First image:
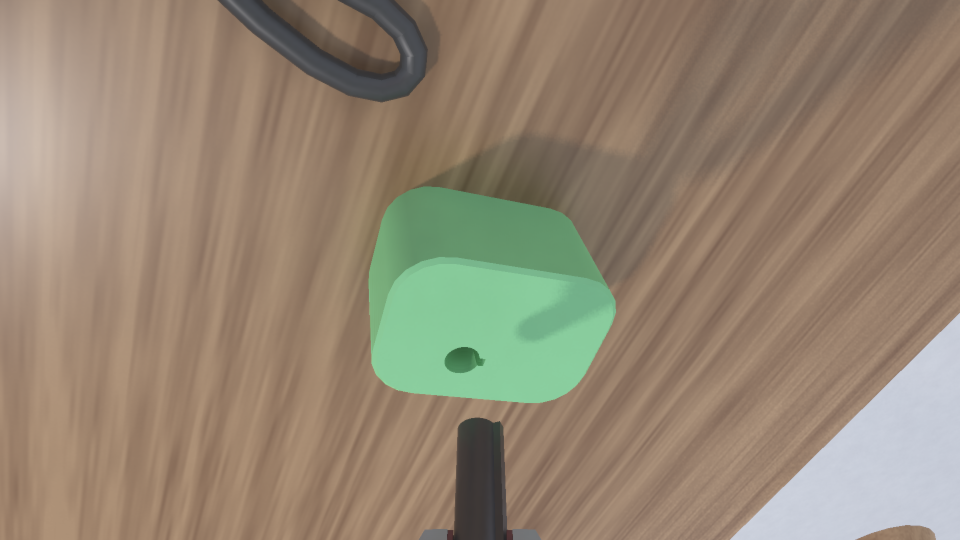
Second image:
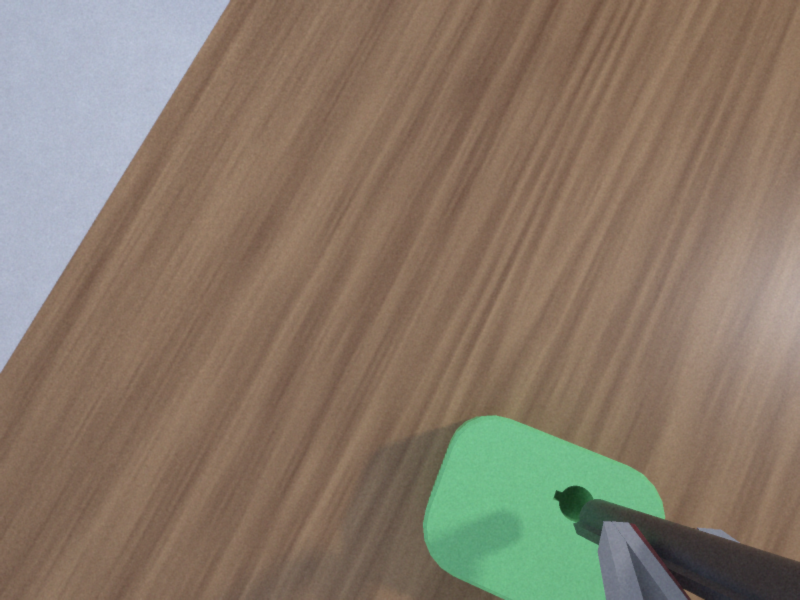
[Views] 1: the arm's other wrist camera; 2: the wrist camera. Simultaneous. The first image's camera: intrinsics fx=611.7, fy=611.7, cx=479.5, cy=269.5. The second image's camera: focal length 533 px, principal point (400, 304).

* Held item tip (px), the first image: (477, 430)
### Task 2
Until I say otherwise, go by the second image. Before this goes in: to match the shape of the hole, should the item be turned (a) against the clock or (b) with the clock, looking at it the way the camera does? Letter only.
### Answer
b
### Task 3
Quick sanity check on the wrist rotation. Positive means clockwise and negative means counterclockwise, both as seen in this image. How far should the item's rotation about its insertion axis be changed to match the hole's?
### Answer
39°
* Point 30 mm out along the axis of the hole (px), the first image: (484, 469)
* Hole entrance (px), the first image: (462, 360)
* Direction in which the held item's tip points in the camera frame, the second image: [-0.07, 0.22, 0.97]
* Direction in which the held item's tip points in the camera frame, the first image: [0.00, -0.61, 0.79]
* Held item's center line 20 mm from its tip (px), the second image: (651, 541)
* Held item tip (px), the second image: (598, 519)
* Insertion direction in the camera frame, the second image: [0.10, 0.20, 0.97]
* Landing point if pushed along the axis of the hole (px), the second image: (576, 503)
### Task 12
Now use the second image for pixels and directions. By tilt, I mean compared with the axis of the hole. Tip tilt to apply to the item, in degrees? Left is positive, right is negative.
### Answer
-10°
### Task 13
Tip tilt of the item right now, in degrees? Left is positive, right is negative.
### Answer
+10°
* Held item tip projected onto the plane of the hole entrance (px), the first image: (462, 360)
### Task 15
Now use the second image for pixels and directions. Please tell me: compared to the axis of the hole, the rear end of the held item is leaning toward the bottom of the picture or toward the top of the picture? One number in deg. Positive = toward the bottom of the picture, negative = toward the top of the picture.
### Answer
-1
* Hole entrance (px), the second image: (576, 503)
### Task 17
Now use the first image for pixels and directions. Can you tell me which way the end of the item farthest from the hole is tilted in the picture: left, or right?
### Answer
Left
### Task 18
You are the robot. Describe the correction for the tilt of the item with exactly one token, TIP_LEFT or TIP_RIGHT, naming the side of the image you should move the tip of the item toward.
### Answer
TIP_LEFT
